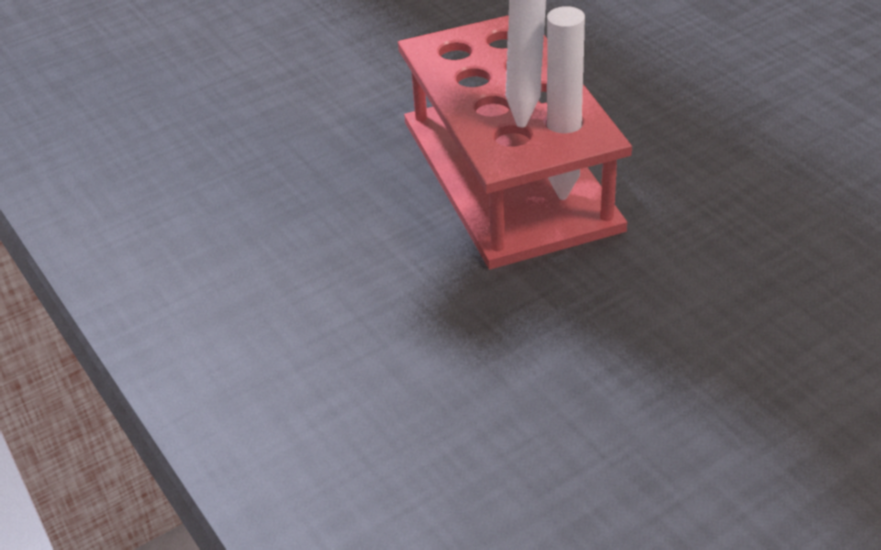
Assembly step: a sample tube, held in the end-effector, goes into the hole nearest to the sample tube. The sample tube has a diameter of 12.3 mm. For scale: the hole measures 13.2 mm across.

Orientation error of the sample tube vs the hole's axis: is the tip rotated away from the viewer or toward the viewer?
toward

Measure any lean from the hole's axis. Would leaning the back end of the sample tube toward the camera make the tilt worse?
No

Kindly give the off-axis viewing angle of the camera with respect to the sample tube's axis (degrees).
72°

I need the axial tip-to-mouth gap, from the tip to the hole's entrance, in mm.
0.6 mm

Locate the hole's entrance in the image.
(512, 134)

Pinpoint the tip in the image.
(521, 125)

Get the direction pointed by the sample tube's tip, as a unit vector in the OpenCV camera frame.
[-0.02, 0.91, 0.42]

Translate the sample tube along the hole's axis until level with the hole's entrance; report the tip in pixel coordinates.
(521, 126)

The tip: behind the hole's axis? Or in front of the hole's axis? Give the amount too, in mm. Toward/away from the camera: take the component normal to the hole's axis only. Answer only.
behind, 4.3 mm

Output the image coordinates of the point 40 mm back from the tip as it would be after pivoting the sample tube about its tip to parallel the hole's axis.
(520, 27)

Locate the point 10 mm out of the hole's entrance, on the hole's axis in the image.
(512, 111)

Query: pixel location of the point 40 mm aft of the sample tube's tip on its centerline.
(527, 13)

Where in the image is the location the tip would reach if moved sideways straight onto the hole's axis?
(512, 132)

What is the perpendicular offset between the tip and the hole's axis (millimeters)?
5.3 mm
